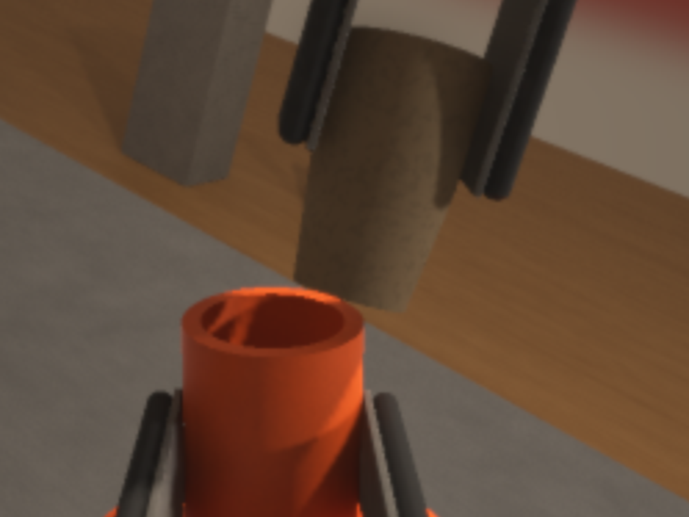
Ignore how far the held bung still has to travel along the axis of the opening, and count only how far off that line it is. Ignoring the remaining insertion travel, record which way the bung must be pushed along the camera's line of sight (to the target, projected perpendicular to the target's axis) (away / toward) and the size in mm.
Away, 3.2 mm
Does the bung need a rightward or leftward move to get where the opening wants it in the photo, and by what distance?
Leftward, 12.0 mm
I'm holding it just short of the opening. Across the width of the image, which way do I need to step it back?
To the left.
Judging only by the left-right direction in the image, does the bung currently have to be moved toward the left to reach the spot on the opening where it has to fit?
Yes
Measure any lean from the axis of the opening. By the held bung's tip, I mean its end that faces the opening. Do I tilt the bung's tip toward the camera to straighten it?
No.
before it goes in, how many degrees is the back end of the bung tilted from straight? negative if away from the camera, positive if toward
-14°
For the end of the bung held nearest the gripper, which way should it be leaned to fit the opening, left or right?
left
